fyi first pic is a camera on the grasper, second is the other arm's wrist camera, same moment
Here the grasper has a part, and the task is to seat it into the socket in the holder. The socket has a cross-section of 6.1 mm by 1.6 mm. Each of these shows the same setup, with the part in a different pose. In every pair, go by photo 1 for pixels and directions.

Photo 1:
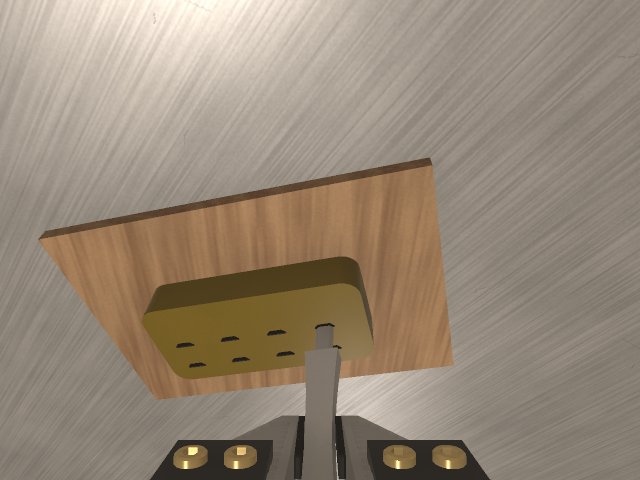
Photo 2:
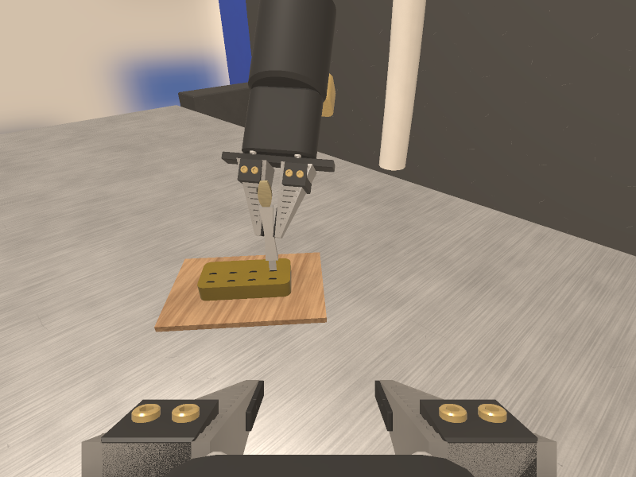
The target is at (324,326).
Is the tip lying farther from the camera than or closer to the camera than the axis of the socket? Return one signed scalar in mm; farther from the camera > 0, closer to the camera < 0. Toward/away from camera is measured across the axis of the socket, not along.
0

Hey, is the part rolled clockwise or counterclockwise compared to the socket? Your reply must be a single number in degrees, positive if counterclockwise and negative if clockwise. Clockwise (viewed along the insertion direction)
0

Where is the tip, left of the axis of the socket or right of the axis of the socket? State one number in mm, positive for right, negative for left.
0

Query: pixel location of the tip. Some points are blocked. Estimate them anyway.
(324,327)

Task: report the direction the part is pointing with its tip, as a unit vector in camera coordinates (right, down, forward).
[0.04, -0.60, 0.80]

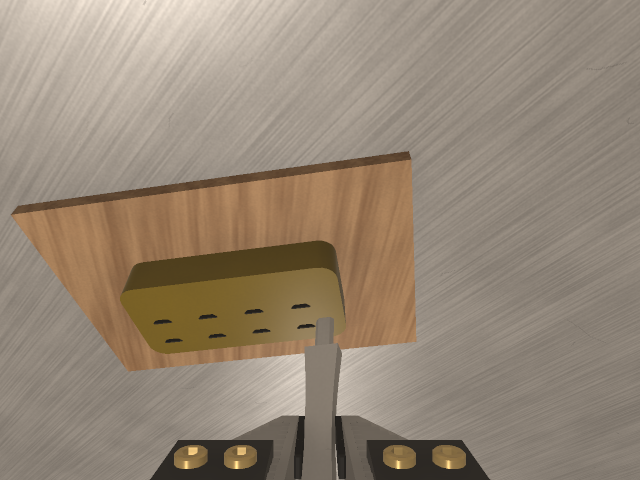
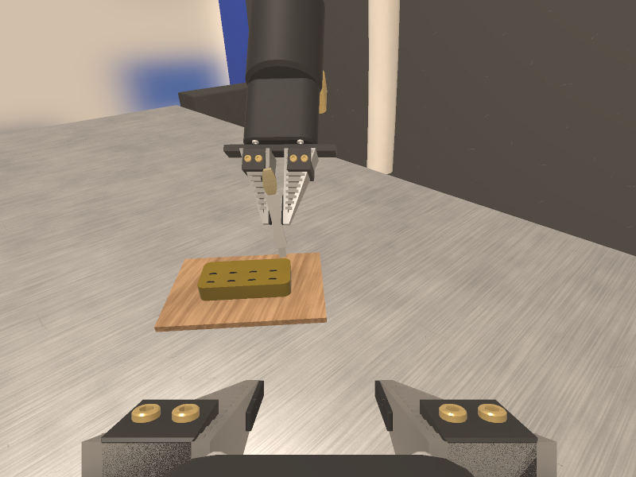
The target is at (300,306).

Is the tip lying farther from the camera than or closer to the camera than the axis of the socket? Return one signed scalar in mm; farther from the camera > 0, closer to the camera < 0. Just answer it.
-6

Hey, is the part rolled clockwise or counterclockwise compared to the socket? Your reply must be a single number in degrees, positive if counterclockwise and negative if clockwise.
6

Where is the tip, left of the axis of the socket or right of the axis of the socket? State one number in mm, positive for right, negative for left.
8

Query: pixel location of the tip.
(324,318)

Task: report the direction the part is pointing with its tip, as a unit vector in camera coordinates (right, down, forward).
[0.04, -0.71, 0.70]
